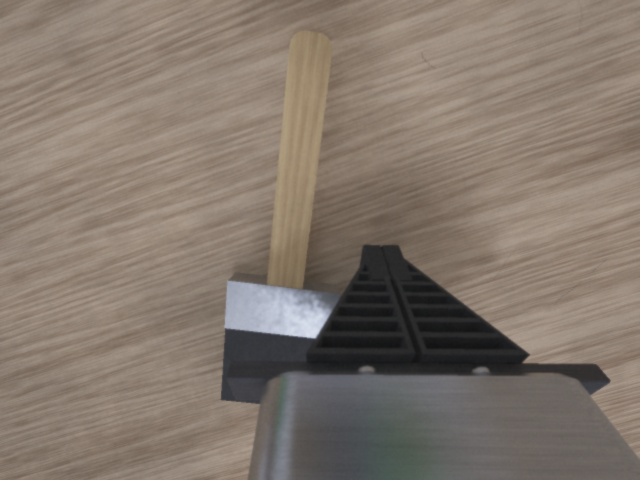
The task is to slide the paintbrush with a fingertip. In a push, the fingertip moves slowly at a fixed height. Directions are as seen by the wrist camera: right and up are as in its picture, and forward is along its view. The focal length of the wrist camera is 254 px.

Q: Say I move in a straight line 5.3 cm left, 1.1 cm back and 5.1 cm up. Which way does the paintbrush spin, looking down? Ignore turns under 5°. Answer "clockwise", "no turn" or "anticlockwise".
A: anticlockwise

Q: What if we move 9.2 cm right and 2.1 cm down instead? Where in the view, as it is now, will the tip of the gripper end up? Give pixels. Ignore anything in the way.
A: (554, 298)
